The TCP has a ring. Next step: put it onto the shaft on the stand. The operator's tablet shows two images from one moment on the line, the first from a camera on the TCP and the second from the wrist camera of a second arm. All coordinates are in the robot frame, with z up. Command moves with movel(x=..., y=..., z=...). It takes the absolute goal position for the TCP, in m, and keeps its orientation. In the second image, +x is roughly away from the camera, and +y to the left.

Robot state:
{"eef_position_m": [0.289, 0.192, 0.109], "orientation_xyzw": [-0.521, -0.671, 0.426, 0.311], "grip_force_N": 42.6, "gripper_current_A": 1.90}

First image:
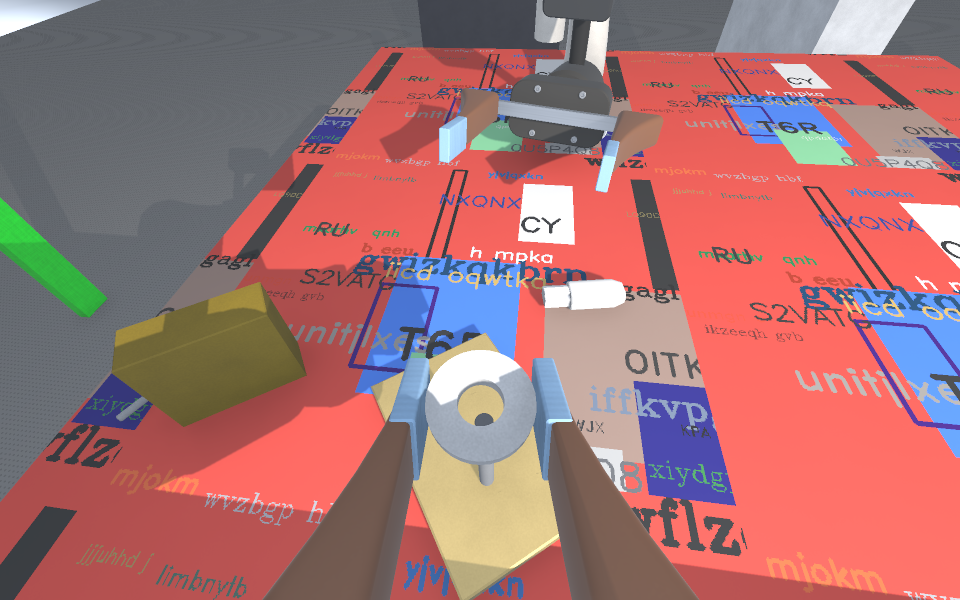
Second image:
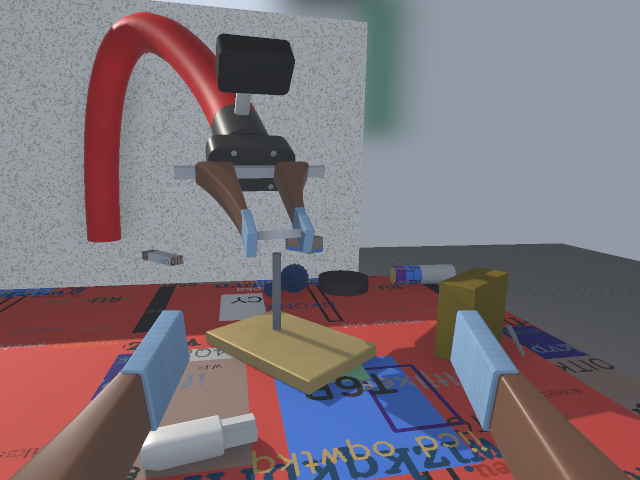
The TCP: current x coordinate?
0.289 m
